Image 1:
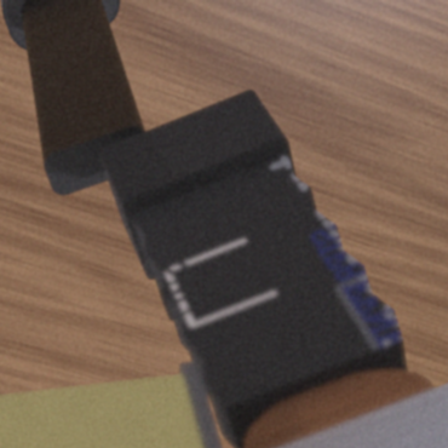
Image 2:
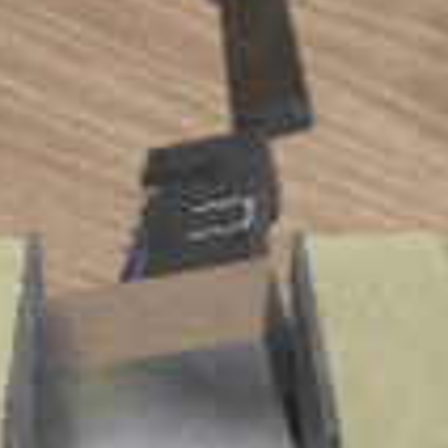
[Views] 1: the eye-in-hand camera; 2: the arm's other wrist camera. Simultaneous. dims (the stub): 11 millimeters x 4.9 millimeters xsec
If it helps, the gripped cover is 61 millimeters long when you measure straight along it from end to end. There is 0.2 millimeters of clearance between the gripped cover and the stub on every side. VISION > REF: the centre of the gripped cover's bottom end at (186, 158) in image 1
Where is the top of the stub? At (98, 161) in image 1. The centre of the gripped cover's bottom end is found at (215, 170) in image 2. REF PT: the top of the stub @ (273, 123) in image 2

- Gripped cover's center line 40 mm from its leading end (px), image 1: (341, 439)
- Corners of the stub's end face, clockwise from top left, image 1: (40, 157), (142, 121), (155, 164), (55, 199)
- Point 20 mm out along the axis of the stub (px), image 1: (120, 253)
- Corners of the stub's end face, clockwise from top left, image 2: (228, 116), (309, 97), (317, 129), (237, 147)
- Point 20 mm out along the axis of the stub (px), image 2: (286, 200)
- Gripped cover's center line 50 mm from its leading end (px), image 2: (173, 368)
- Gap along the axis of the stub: 7.7 mm
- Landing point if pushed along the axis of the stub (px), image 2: (213, 141)
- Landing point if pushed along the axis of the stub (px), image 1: (174, 127)
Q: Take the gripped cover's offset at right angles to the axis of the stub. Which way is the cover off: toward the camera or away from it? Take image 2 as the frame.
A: Away from the camera, 1.7 mm.
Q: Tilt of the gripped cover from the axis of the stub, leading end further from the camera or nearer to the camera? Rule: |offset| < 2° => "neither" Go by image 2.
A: Further
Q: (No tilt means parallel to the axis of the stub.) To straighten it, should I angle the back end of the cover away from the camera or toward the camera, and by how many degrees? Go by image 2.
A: Away from the camera, 8 degrees
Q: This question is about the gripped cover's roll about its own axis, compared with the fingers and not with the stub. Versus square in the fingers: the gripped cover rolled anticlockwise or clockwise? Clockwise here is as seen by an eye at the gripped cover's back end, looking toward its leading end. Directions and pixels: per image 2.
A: Anticlockwise
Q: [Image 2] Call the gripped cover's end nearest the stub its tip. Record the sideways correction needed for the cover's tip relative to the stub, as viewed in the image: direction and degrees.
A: Left, 6°
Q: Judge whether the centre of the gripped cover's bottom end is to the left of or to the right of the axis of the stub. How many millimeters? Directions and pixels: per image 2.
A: Left, 8.2 mm
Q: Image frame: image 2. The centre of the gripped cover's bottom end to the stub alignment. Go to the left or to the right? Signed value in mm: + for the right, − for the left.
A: 8.2
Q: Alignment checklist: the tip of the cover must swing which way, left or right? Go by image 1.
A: right
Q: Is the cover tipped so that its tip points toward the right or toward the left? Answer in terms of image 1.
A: Its tip points toward the left.
